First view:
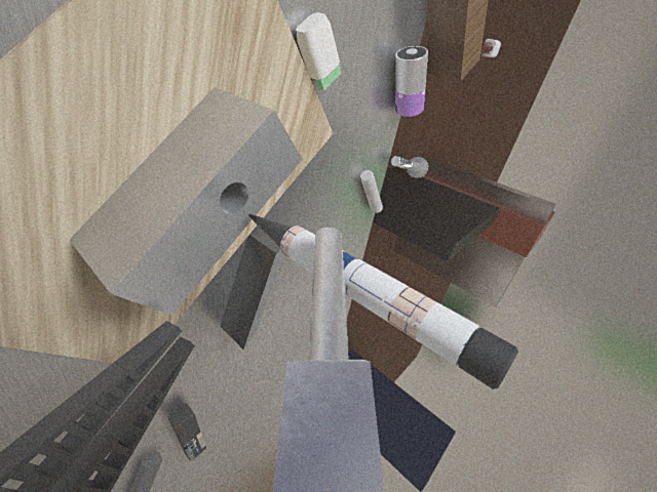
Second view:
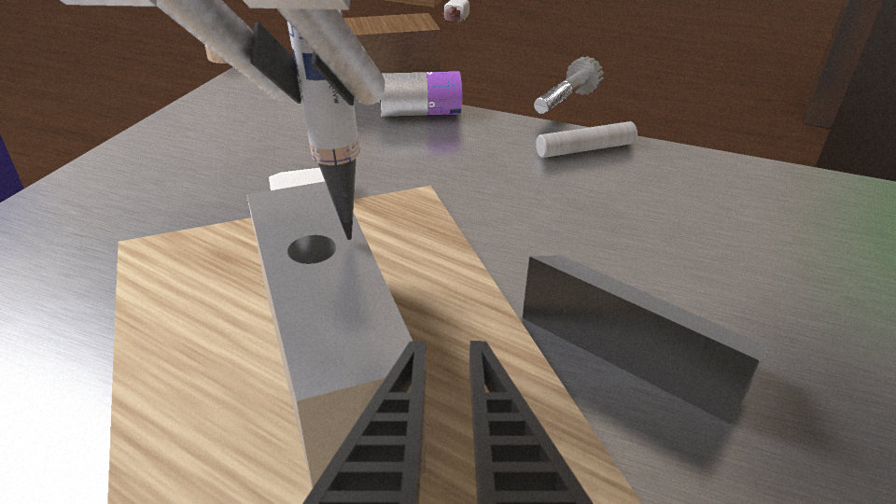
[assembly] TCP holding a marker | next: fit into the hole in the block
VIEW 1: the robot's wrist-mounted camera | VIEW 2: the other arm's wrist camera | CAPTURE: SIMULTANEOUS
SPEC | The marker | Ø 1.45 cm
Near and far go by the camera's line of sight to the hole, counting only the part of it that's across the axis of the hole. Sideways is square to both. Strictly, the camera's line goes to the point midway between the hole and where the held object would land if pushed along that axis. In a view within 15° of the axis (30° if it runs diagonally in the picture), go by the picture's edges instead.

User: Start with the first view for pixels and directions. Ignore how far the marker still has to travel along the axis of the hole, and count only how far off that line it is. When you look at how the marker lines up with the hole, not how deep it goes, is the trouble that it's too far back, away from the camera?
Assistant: Yes
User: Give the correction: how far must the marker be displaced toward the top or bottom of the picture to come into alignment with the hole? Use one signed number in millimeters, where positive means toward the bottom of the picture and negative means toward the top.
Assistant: -2.9 mm
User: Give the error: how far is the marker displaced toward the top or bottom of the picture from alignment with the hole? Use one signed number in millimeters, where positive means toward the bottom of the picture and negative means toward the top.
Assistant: +2.9 mm
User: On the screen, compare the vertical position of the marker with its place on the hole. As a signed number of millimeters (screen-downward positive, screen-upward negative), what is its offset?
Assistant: +2.9 mm
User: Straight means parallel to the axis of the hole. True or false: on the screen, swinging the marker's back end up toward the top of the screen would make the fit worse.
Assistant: True
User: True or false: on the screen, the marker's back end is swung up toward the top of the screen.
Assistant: True
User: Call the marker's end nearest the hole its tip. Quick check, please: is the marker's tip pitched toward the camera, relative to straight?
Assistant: No
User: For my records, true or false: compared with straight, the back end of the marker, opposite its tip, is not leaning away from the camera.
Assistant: True
